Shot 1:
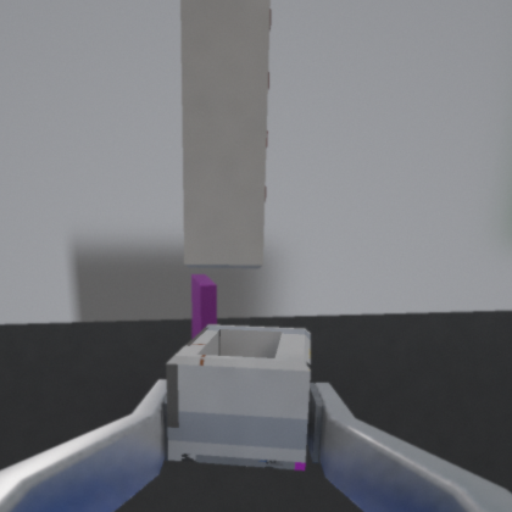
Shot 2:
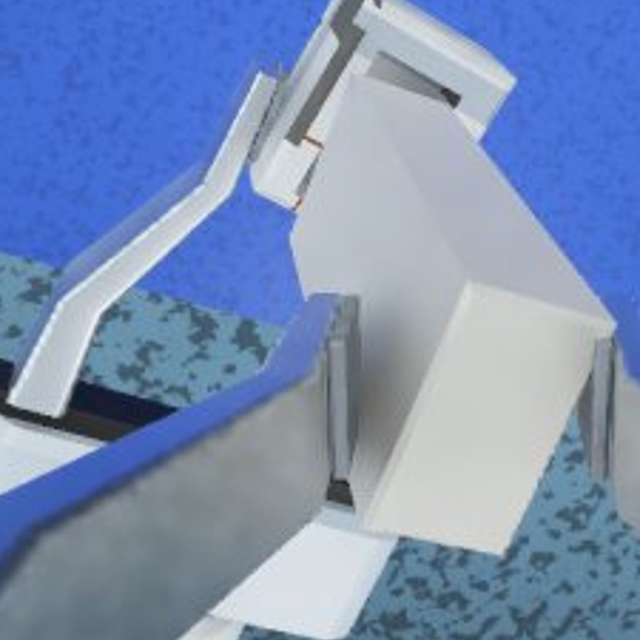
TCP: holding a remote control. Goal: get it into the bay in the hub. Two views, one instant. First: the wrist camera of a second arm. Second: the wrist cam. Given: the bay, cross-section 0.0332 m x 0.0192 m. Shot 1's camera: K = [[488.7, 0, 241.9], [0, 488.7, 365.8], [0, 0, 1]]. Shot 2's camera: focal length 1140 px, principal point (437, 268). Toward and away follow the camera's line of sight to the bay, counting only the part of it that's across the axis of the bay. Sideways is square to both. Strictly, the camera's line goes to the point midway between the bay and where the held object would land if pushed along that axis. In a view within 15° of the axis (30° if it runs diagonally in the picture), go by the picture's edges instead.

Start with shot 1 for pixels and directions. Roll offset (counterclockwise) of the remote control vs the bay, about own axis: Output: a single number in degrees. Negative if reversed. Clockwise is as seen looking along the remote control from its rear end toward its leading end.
10
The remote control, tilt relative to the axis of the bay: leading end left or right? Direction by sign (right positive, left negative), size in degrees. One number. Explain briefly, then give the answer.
Leading end at (223, 263)
50 mm back along its center line: (224, 49)
If it were straight, that would be at (224, 49)
The difference has a component of 0.0 px right
At about 4.21 px/mm, that's 0.0 / 4.21 = 0.0 mm
Its rear end leans asin(0.0 / 50) = 0° that way
Answer: 0
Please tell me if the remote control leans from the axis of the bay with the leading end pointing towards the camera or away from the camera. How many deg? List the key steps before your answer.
If it were straight, the remote control would be seen about 86° from end-on
It's seen about 86° from end-on
Its rear end leans 86 - 86 = 0°
Answer: 0°
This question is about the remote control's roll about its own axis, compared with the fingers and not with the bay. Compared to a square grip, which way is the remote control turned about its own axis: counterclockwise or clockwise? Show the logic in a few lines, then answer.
Across its leading end, its midline runs from (191, 263) to (254, 264)
Square in the fingers, that would run from (193, 264) to (251, 263)
So it's rolled about 23° clockwise
Answer: clockwise
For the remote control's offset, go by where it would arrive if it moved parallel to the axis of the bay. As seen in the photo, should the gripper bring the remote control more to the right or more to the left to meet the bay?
It should bring it more to the right.
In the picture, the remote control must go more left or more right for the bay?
More right
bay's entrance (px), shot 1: (244, 341)
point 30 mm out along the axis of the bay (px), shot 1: (246, 229)
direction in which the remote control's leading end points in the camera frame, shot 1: [-0.02, 0.96, 0.27]
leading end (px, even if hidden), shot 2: (367, 170)
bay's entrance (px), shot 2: (377, 145)
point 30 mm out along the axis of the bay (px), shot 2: (406, 200)
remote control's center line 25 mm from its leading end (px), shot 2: (391, 223)
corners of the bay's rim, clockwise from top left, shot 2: (379, 48), (462, 96), (376, 235), (293, 193)
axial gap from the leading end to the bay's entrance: 21.0 mm
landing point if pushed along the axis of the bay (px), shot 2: (350, 134)
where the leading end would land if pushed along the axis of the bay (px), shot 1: (222, 341)
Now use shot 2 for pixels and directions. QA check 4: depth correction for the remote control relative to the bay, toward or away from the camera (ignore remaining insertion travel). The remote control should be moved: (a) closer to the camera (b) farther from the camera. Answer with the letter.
b
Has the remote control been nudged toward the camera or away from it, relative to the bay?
Toward it
